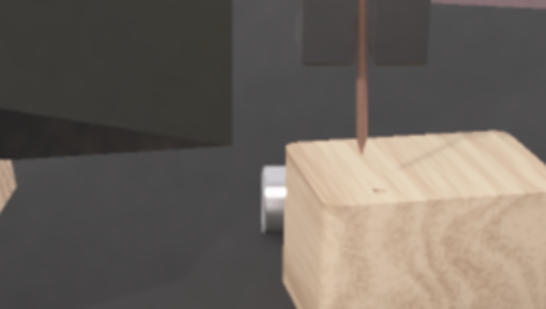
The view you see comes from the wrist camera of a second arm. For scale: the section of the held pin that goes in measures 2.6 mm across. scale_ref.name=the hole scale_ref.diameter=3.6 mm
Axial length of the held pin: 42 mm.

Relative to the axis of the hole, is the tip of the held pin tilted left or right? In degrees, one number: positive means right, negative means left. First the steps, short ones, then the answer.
Tip at (361, 155)
30 mm back along its center line: (361, 39)
If it were straight, that would be at (367, 39)
The difference has a component of 5.4 px left
At about 4.11 px/mm, that's 5.4 / 4.11 = 1.3 mm
Its back end leans asin(1.3 / 30) = 2° that way, so its tip points right
=> 2
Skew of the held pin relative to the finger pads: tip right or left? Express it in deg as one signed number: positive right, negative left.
3
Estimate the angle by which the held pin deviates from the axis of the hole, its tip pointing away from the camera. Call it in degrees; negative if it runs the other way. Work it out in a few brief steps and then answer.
If it were straight, the held pin would be seen about 70° from end-on
It's seen about 69° from end-on
Its back end leans 70 - 69 = 1° towards the camera, so its tip points away from the camera
=> 1
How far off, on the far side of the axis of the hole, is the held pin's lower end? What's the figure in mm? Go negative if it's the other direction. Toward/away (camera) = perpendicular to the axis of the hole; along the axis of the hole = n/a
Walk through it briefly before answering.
Tip at (361, 155), hole at (379, 190)
Gap along the axis ≈ 8.9 mm
Pushed straight in, it lands at (359, 188)
Its miss has a component of 1.7 px away from the camera
Scale that way ≈ 1.42 px/mm
Offset = 1.7 / 1.42 = 1.2 mm
=> 1.2
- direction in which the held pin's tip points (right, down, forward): [0.04, 0.90, 0.44]
